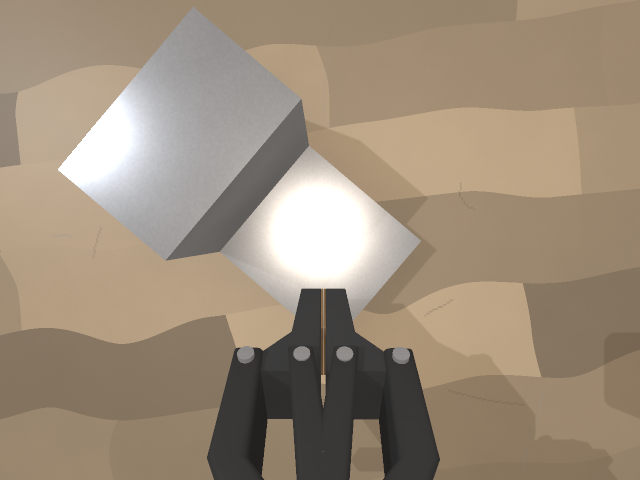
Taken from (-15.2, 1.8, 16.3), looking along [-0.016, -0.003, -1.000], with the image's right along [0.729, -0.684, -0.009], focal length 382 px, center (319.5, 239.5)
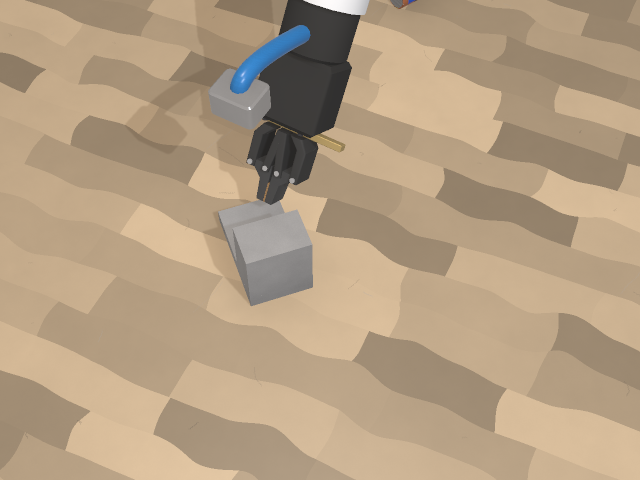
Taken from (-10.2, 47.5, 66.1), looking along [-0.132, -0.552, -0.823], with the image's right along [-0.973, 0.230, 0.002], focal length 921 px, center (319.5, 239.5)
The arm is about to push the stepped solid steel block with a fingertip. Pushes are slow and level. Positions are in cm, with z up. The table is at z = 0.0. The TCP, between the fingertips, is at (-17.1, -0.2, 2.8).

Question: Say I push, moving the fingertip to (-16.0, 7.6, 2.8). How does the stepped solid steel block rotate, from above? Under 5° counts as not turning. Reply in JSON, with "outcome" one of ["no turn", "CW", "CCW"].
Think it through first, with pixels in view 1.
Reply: The push goes from (323, 312) to (194, 131).
In view 1, it goes mostly up.
The center of mass is at (243, 182).
The push's line passes left of the center of mass.
Pushing up, left of the center of mass, turns it clockwise.
Answer: {"outcome": "CW"}

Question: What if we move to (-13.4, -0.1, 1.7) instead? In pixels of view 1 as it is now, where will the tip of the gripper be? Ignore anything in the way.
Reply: (393, 239)
